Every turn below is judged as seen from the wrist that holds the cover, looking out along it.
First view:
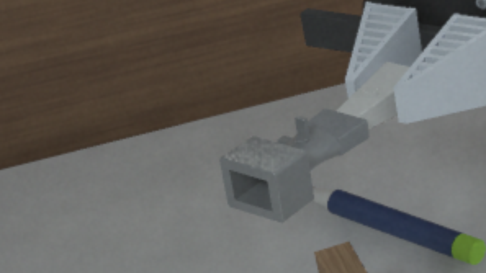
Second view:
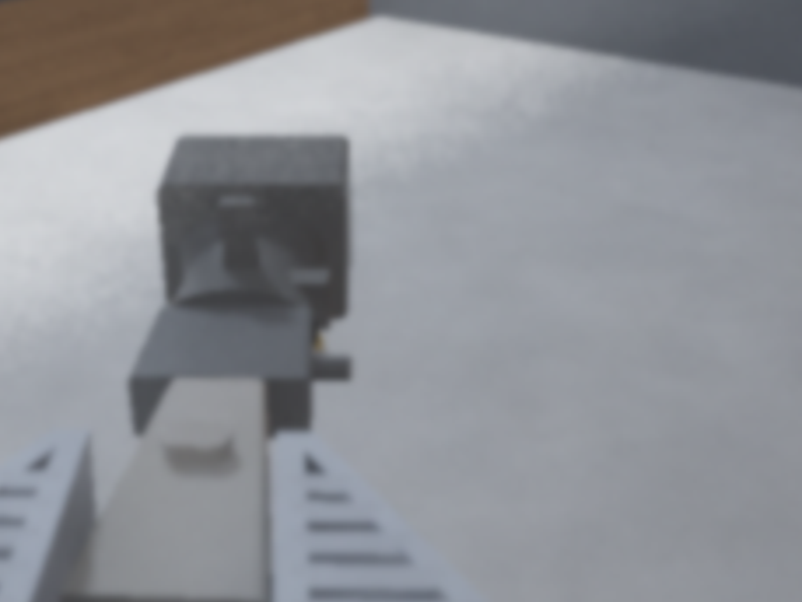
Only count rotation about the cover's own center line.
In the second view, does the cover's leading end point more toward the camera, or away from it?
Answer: away
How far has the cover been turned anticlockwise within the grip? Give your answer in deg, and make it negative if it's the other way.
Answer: 3
